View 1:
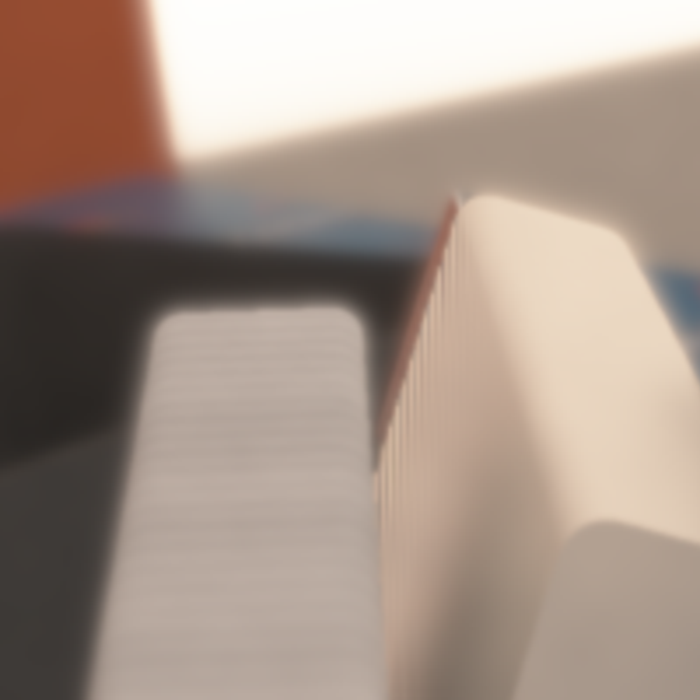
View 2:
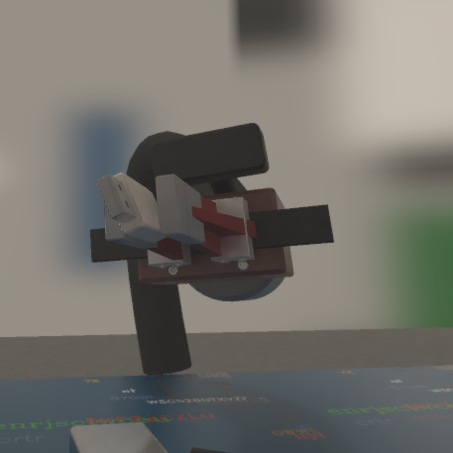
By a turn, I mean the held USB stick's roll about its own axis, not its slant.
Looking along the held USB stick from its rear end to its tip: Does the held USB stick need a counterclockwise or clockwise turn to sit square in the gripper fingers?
counterclockwise
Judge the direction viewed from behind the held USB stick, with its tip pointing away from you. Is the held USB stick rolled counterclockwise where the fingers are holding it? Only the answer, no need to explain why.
no
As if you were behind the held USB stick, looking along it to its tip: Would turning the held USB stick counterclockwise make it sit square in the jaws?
yes
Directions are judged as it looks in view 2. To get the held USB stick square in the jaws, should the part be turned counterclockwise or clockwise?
clockwise
